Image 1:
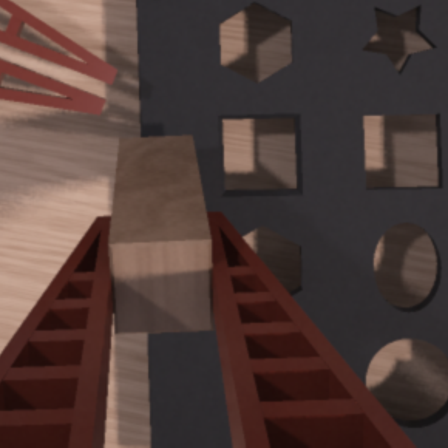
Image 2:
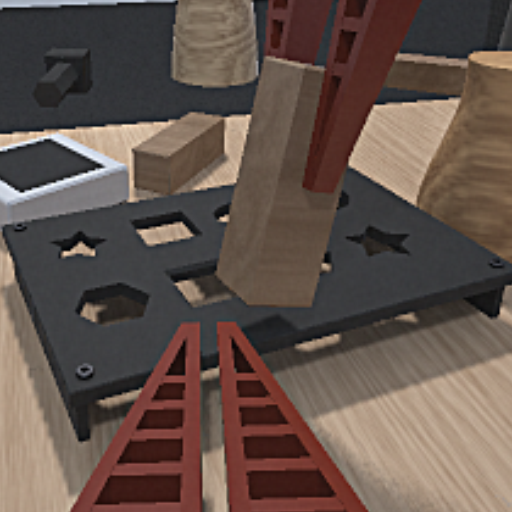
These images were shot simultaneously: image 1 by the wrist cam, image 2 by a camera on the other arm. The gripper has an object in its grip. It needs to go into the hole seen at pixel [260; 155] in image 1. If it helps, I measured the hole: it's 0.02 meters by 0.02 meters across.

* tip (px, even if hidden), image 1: (157, 170)
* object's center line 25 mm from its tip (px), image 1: (159, 209)
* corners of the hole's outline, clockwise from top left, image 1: (222, 120), (295, 118), (298, 190), (225, 192)
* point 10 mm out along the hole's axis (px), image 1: (261, 158)
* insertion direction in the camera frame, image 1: [0.11, 0.01, 0.99]
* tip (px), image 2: (261, 292)
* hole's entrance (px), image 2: (211, 280)
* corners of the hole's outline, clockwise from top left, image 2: (168, 271), (226, 258), (255, 289), (193, 304)
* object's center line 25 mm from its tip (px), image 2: (283, 203)
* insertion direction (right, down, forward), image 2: [0.00, 0.91, 0.42]
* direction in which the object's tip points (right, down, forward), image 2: [-0.20, 0.95, 0.22]
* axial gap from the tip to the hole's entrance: 11.2 mm
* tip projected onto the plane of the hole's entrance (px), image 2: (260, 327)
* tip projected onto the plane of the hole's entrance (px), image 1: (161, 165)

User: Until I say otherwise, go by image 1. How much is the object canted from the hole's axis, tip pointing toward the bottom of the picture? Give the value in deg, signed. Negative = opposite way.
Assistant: -15

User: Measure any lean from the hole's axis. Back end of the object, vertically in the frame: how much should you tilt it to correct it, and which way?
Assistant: 15°, up

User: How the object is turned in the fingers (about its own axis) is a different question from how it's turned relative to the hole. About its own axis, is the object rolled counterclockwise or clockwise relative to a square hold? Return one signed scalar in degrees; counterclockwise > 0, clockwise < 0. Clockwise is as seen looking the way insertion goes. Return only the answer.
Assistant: 0

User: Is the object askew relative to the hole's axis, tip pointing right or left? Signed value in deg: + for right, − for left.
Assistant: -6

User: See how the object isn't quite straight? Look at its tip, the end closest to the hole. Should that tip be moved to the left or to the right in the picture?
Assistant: Right

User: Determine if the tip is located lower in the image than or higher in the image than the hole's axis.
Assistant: lower

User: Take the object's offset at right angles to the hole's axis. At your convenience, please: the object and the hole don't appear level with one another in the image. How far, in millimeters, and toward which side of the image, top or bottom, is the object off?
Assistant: Toward the bottom, 3.2 mm
